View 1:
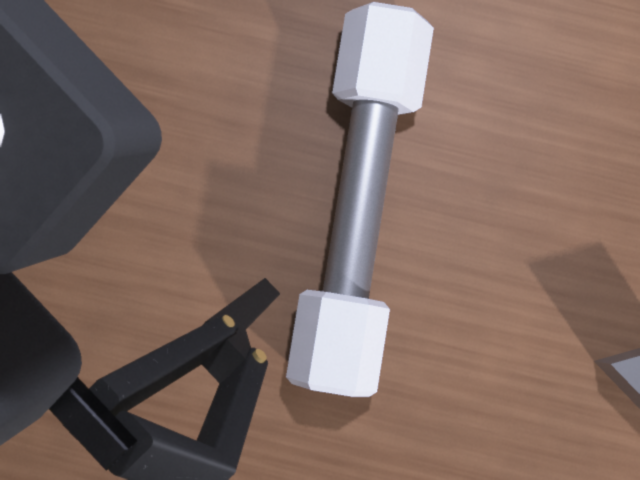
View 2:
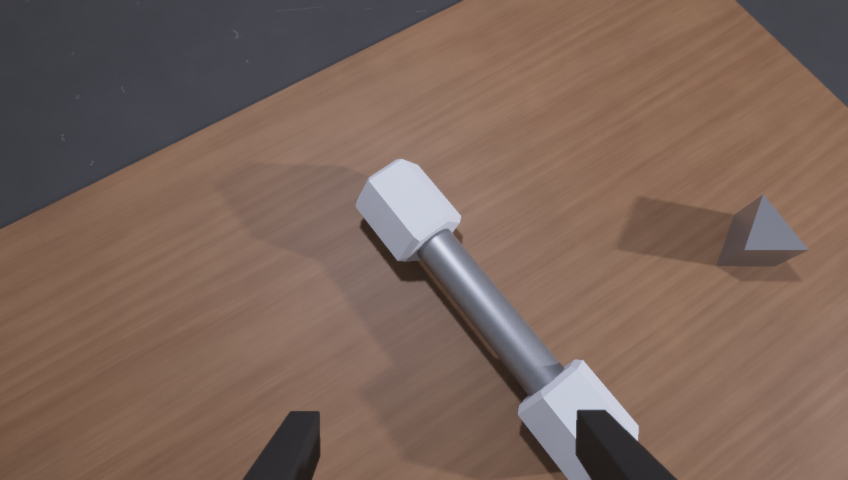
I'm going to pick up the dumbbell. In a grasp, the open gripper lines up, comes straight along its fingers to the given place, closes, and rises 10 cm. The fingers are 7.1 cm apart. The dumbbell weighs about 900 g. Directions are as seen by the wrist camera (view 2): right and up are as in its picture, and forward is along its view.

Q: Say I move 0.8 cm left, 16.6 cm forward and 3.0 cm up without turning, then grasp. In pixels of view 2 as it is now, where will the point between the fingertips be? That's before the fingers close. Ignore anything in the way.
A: (422, 281)

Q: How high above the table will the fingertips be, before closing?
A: 1.2 cm

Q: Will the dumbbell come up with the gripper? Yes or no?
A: No

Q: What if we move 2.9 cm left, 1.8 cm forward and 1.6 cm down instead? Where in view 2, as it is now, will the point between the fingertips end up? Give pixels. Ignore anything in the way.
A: (351, 463)
